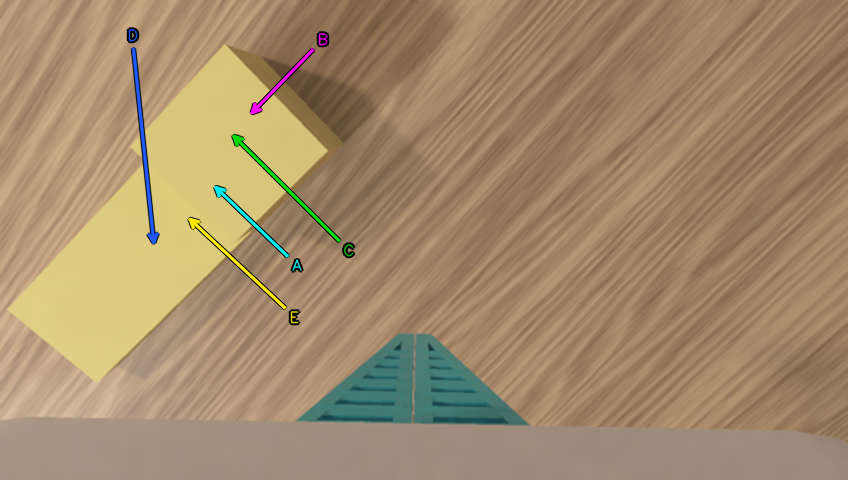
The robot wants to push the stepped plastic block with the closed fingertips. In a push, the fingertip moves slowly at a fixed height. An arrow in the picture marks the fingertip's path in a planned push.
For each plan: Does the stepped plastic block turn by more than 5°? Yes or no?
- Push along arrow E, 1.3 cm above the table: Yes
